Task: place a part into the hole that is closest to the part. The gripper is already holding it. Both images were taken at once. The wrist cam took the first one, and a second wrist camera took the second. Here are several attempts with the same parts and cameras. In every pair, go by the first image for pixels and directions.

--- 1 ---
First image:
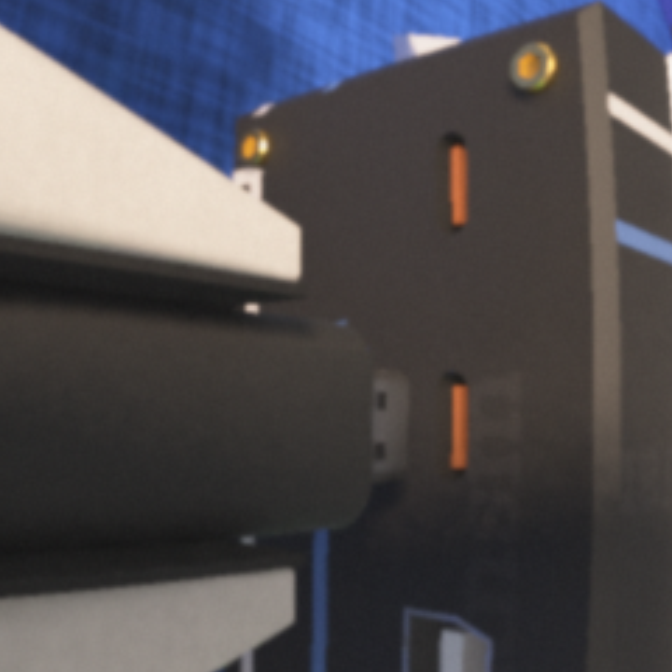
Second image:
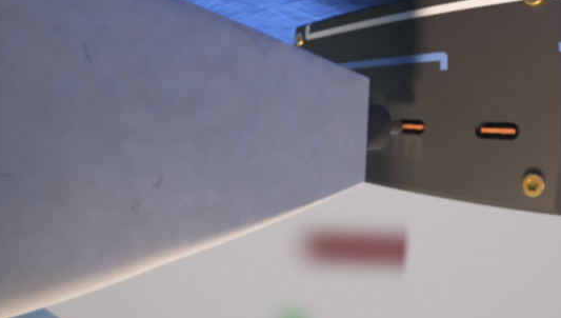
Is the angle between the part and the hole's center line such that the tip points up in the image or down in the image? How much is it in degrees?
0°
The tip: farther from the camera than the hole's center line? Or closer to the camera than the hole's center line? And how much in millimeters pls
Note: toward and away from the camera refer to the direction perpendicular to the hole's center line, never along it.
0 mm
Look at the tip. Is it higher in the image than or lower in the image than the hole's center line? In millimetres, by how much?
0 mm
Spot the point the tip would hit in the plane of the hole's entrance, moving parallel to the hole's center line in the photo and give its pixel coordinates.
(451, 426)
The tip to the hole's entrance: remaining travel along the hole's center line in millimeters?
7 mm

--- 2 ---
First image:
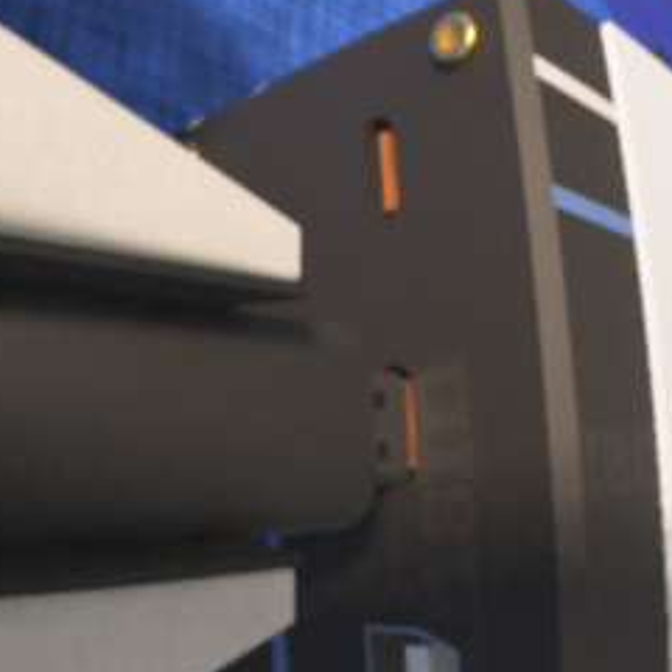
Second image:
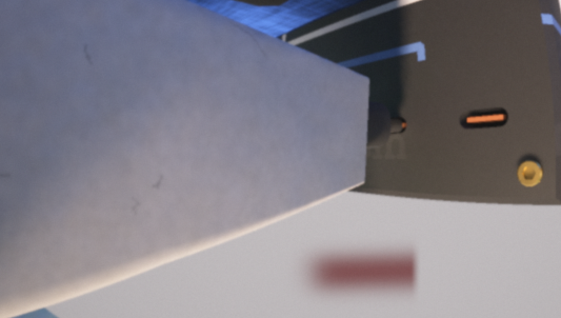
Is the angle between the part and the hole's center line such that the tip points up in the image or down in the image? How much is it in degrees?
0°
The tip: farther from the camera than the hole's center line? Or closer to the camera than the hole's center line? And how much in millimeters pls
0 mm
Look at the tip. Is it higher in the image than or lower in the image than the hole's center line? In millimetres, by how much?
0 mm
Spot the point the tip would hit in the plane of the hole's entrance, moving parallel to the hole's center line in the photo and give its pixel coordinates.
(398, 427)
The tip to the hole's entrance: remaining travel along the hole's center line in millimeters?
0 mm

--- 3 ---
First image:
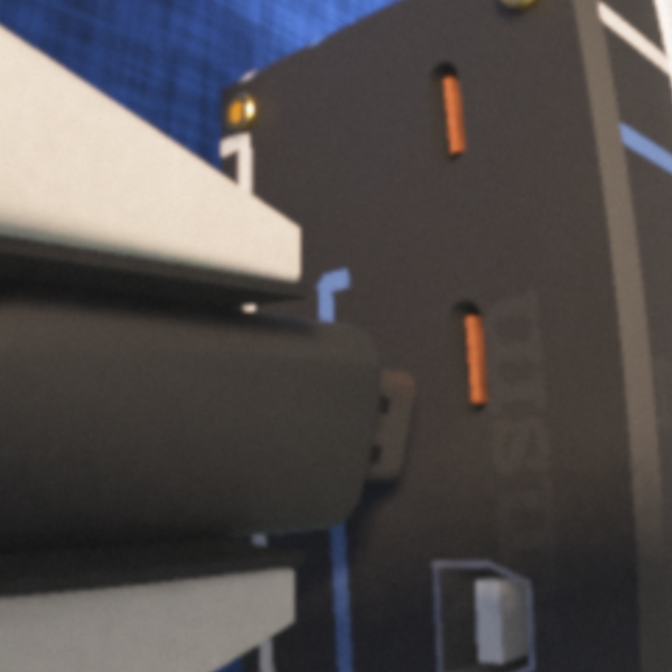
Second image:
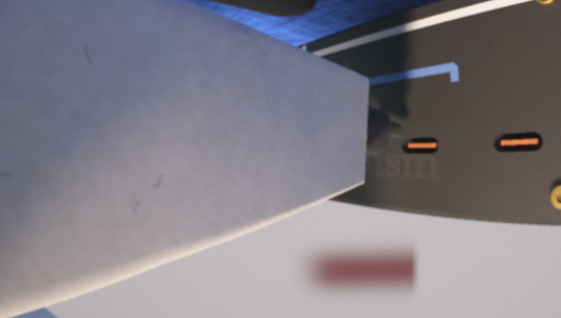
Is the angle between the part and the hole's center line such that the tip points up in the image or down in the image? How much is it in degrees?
0°
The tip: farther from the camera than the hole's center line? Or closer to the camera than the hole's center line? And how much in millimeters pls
Farther, 3 mm
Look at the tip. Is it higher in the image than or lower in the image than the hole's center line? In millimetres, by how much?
Lower, 5 mm
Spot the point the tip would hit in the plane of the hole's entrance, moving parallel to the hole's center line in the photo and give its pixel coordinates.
(429, 426)
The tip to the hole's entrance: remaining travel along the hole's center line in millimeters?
4 mm

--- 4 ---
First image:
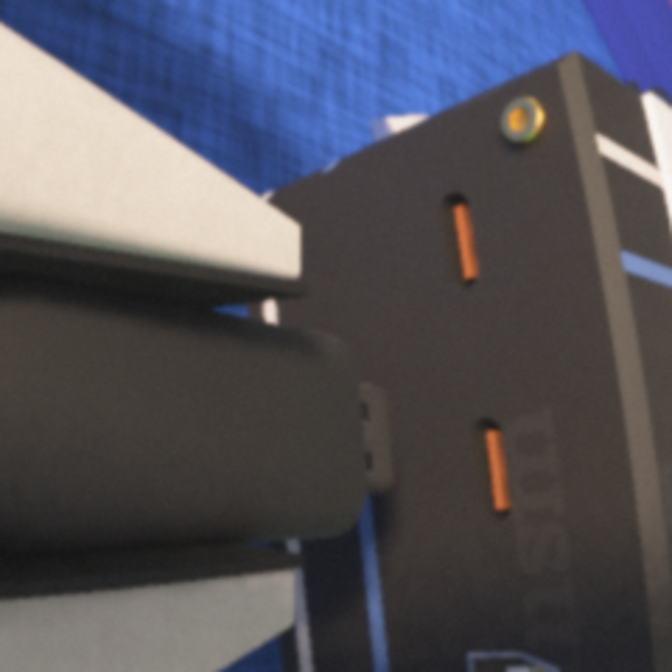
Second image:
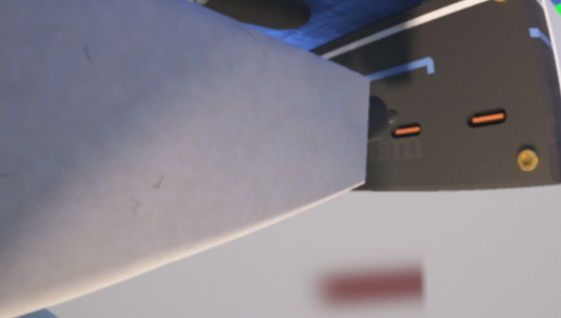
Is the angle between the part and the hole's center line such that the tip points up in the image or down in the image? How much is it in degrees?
Down, 2°
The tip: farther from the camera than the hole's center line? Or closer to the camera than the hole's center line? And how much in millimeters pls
Farther, 3 mm
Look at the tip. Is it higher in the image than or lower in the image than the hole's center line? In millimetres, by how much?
Higher, 3 mm
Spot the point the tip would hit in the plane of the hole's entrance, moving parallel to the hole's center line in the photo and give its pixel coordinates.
(463, 439)
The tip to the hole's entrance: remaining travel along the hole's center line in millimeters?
11 mm
